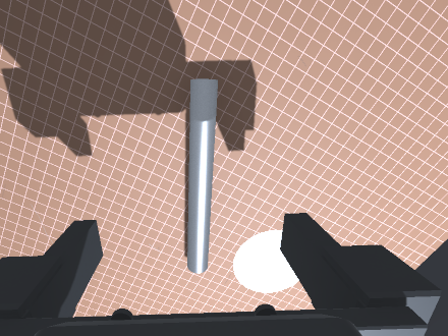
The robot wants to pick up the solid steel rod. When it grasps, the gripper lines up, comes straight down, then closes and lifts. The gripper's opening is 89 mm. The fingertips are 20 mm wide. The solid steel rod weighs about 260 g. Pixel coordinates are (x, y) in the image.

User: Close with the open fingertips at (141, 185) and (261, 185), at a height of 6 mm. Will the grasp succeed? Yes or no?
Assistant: Yes
